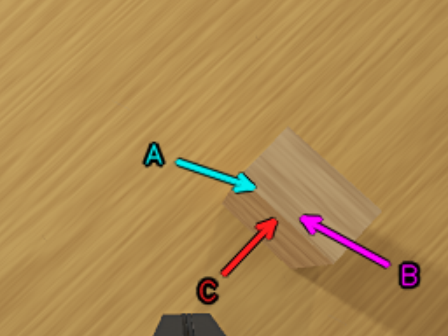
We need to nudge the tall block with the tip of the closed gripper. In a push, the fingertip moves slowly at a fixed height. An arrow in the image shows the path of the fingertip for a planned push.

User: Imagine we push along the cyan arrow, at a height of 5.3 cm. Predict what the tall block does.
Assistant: It slides along with almost no turn.
